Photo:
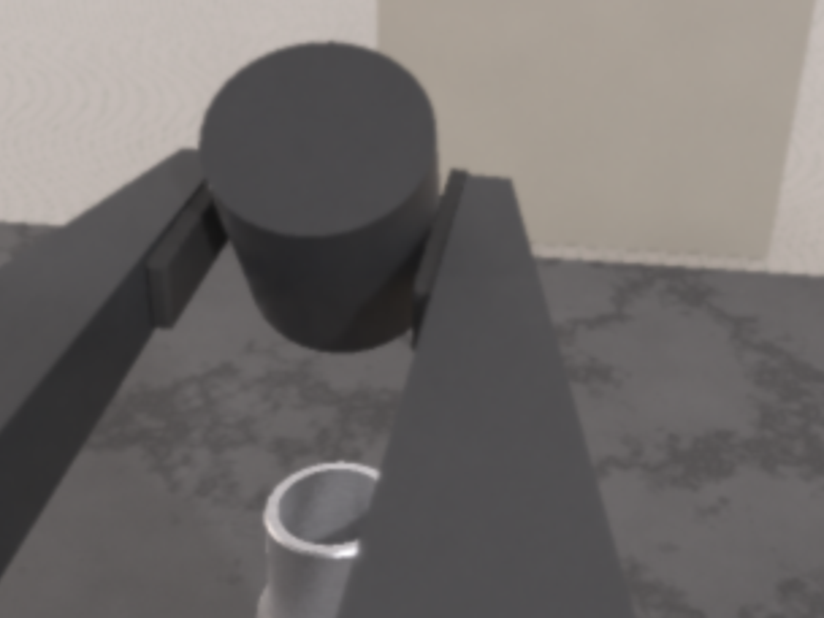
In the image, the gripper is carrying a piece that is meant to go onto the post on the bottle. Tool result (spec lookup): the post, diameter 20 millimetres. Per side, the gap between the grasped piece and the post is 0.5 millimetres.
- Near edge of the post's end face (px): (334, 554)

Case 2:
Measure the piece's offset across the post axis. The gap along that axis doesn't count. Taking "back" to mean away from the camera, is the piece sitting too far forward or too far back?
too far forward

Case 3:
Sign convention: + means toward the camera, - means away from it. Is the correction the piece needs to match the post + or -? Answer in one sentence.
The correction is -.
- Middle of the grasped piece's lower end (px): (348, 265)

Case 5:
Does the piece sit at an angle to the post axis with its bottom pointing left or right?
Right
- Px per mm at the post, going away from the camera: 4.7
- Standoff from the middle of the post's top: 42.3 mm
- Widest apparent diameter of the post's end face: 138 px
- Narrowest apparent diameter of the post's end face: 93 px
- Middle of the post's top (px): (334, 505)

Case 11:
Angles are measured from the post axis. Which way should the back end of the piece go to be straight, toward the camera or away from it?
Away from the camera, by 32°.

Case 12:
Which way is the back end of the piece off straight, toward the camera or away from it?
Toward the camera, by 32°.
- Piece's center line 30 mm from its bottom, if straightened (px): (347, 46)
